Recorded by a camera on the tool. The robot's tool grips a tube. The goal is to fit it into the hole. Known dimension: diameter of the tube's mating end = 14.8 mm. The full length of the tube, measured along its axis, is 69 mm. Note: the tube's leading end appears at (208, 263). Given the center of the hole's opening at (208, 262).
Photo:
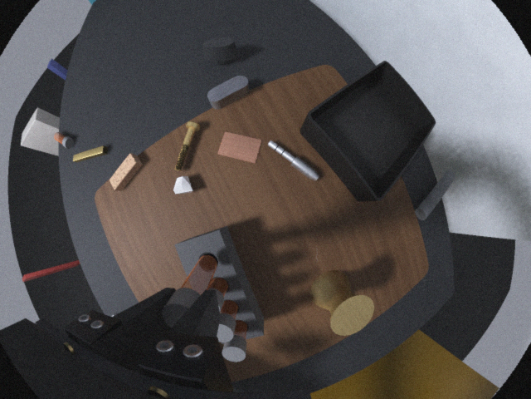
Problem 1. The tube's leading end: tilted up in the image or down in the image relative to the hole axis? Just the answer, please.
Up
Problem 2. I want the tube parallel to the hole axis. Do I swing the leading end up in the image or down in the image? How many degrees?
Down, 6 degrees
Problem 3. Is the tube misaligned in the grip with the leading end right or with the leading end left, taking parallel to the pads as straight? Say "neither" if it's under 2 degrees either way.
Left
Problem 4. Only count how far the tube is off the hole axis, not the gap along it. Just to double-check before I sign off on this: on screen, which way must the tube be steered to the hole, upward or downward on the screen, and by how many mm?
Downward, 2 mm
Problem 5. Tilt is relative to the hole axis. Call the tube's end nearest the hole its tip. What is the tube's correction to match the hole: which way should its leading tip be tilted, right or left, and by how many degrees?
Right, 4 degrees
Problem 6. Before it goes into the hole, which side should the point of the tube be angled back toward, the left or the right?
It should be angled back toward the right.
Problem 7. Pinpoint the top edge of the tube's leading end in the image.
(207, 255)
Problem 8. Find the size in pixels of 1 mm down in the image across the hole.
1.1
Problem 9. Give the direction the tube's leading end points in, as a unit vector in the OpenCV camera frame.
[-0.09, -0.06, 0.99]
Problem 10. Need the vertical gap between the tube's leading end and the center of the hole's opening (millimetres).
11 mm
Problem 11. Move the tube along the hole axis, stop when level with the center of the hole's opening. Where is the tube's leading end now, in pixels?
(211, 259)
